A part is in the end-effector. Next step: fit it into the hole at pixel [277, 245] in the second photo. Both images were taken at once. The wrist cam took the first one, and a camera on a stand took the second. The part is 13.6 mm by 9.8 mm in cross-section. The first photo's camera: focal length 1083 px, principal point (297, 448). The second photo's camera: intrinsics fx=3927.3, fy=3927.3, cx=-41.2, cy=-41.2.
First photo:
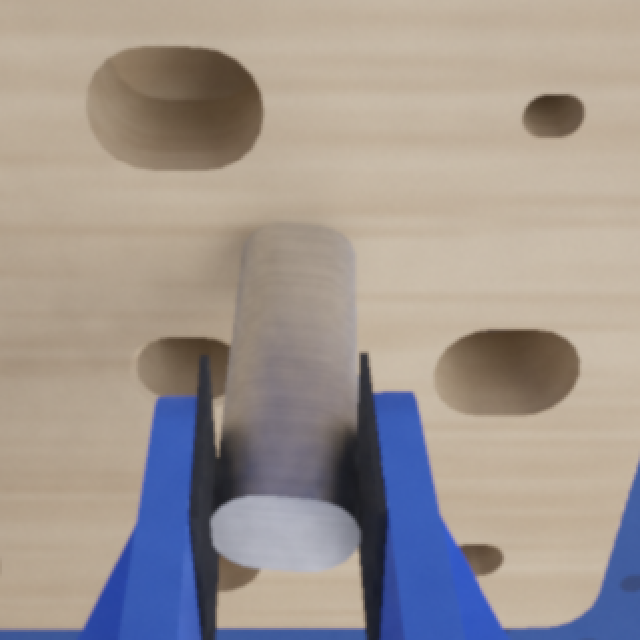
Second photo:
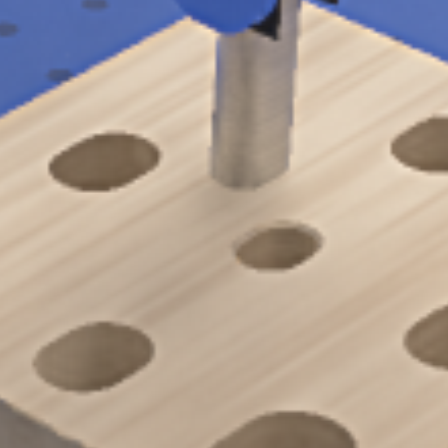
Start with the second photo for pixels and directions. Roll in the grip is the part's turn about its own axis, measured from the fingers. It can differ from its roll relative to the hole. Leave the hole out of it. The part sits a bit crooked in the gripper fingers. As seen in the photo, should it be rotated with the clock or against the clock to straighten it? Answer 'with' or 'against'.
against
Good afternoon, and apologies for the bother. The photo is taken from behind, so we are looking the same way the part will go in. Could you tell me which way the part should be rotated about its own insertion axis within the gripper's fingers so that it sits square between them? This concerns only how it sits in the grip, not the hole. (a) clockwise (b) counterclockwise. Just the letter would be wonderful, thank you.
b
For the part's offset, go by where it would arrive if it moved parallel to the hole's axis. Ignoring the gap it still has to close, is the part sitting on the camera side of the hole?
No
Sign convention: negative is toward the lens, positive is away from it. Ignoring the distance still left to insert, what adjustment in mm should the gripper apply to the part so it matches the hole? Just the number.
-22
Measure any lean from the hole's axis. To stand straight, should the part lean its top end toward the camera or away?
away
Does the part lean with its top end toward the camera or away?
toward
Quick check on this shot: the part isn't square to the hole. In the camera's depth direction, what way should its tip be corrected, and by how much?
Toward the camera, 5°
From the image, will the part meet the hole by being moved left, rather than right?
No
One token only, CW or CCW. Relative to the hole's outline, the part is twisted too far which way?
CW
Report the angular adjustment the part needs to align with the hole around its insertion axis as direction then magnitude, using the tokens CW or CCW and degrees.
CCW 4
